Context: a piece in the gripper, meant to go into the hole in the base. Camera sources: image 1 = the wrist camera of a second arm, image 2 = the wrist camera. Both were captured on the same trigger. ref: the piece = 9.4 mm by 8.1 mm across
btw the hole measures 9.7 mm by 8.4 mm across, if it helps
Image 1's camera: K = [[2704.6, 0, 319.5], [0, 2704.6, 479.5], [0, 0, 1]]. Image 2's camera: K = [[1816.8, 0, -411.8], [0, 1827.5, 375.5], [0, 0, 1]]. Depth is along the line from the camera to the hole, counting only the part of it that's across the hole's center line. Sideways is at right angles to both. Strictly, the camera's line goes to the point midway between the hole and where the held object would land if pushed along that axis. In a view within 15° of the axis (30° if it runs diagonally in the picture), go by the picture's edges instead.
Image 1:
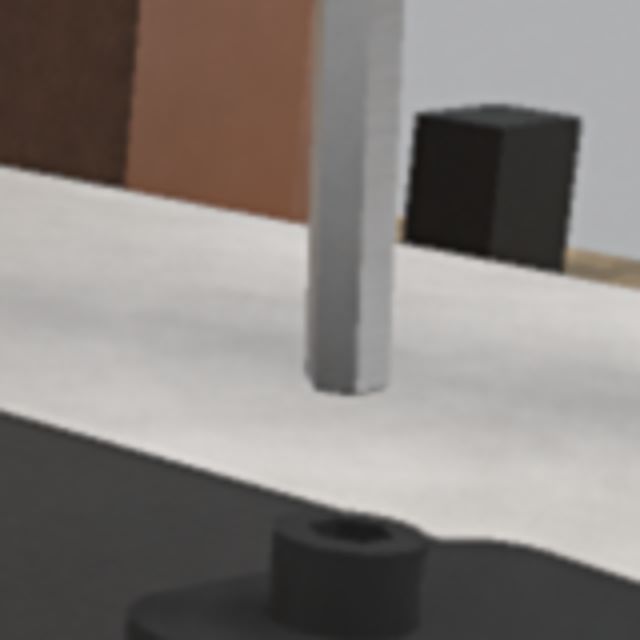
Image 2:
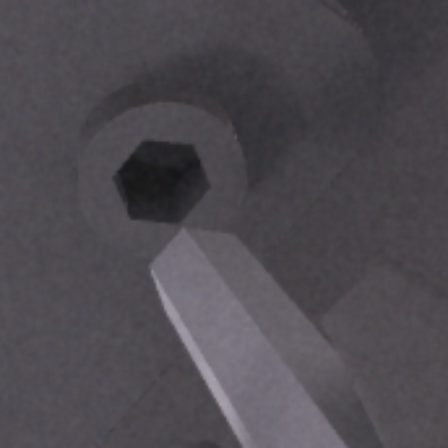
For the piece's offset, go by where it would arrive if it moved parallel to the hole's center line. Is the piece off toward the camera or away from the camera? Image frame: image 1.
away from the camera
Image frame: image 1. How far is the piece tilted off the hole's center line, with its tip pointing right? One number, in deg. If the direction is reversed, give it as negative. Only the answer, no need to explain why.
4
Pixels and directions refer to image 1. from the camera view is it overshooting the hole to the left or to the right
to the left
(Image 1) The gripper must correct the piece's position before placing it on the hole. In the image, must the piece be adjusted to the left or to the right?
To the right
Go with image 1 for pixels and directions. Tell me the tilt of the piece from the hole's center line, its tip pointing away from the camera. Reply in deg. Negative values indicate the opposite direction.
6
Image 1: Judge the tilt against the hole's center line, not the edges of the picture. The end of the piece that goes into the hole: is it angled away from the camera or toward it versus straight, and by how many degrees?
Away from the camera, 6°
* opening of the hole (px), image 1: [351, 530]
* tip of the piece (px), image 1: [346, 384]
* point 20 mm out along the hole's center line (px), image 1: [371, 345]
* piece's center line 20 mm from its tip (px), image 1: [352, 200]
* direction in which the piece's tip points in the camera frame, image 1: [-0.03, 0.93, 0.35]
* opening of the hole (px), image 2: [161, 182]
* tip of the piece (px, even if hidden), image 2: [199, 271]
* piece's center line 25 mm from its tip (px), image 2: [247, 340]
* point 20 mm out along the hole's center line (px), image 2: [177, 246]
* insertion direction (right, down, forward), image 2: [0.21, -0.39, 0.90]
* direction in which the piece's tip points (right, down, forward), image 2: [0.16, -0.27, 0.95]
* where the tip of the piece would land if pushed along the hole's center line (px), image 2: [185, 223]
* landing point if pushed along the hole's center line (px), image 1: [332, 517]
